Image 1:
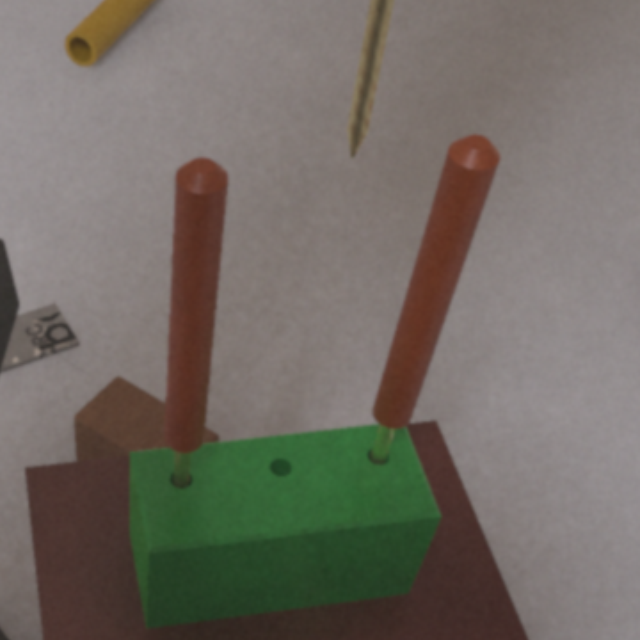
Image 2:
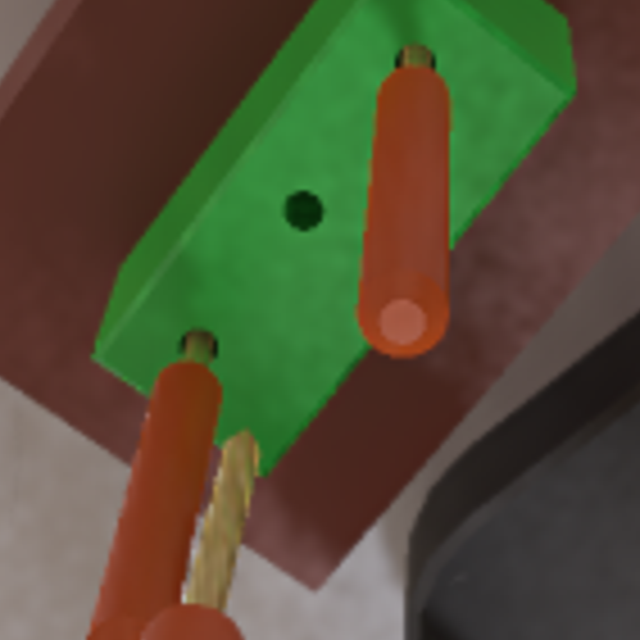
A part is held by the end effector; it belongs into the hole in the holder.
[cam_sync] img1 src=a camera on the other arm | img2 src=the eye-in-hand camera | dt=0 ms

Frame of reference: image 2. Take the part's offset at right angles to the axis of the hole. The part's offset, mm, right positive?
-1.9 mm
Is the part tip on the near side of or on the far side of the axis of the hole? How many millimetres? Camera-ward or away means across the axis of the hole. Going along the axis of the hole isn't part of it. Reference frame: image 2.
near side, 4.5 mm
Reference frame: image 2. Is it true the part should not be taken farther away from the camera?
No
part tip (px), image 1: [352, 157]
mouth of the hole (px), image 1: [280, 467]
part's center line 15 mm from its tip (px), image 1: [370, 64]
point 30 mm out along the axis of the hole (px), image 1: [300, 366]
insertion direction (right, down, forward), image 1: [-0.02, 0.60, 0.80]
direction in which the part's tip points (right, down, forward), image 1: [-0.01, 0.62, 0.78]
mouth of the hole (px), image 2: [303, 210]
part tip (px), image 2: [246, 430]
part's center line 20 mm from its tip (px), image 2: [223, 530]
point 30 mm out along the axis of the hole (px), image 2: [287, 309]
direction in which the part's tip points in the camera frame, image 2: [0.04, -0.54, 0.84]
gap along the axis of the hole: 71.2 mm
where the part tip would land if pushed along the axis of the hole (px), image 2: [293, 168]
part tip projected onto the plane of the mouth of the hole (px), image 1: [291, 451]
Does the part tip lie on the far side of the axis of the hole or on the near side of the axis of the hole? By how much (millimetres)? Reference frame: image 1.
far side, 4.7 mm
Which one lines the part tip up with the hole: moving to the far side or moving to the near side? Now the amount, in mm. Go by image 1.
near side, 4.7 mm
